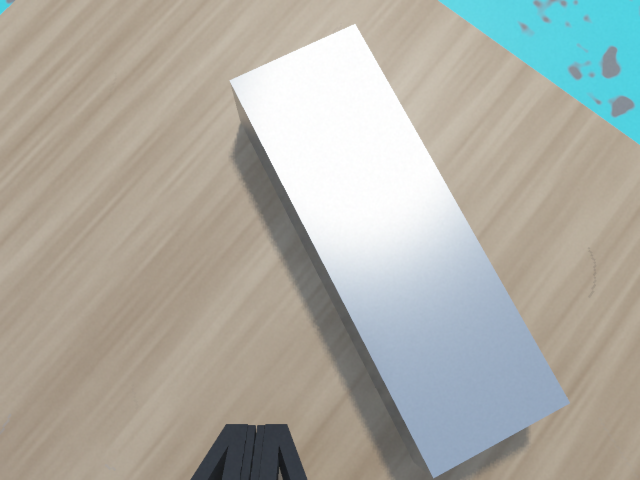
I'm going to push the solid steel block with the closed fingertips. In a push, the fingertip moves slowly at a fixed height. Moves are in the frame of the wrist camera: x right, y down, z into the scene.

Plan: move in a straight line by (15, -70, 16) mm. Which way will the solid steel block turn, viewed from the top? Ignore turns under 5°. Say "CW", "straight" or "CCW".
CW

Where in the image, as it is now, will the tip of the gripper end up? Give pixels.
(333, 101)

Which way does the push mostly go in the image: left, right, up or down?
up

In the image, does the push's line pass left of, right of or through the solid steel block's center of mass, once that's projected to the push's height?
Left of it
